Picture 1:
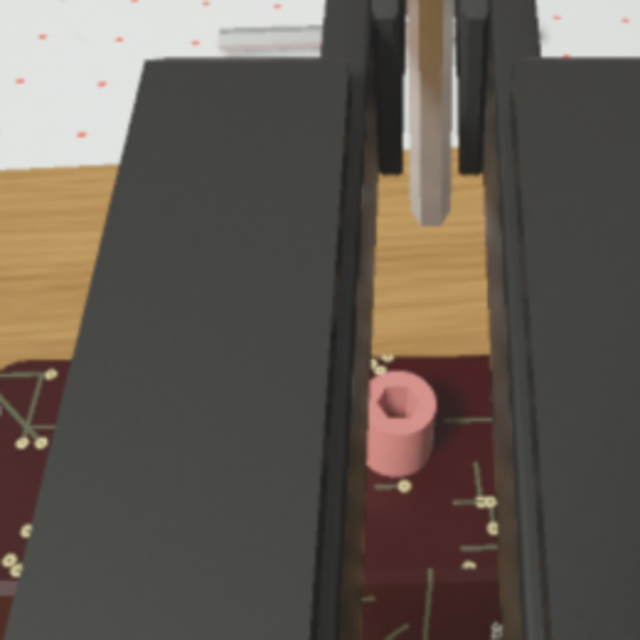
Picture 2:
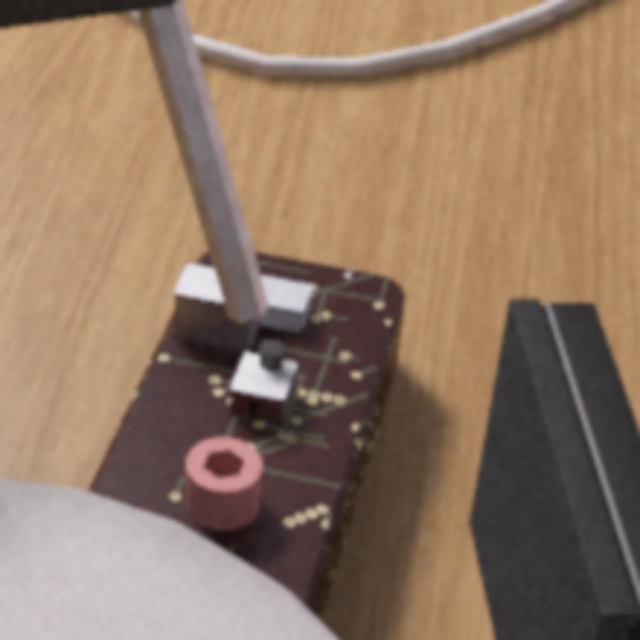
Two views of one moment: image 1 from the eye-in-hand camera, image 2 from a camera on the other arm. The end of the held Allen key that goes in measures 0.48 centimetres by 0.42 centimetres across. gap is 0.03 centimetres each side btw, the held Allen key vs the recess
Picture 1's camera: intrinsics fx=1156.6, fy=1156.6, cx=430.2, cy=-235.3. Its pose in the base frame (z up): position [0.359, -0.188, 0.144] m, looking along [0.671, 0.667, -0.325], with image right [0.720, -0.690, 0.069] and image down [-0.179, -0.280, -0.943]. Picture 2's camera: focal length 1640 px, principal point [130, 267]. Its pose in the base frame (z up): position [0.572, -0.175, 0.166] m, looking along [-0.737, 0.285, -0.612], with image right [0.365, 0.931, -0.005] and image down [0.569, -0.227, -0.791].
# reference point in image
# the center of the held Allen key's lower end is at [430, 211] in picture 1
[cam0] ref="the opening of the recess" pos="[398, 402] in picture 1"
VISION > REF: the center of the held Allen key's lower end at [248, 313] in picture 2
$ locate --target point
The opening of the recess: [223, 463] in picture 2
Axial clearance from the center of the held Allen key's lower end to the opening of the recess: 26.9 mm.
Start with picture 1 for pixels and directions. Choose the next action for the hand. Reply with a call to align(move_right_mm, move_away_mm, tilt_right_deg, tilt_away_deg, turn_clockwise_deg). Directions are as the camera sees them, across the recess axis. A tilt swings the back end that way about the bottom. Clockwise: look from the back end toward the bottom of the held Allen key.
align(-2.1, -3.1, 3, 19, -4)
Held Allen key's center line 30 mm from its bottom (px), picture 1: [430, 52]
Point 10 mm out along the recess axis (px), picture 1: [403, 340]
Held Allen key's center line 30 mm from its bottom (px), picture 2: [179, 71]
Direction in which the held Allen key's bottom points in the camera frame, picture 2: [0.27, 0.86, 0.43]
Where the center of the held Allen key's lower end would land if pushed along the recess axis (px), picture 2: [240, 482]
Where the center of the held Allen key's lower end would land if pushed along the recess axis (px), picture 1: [416, 383]
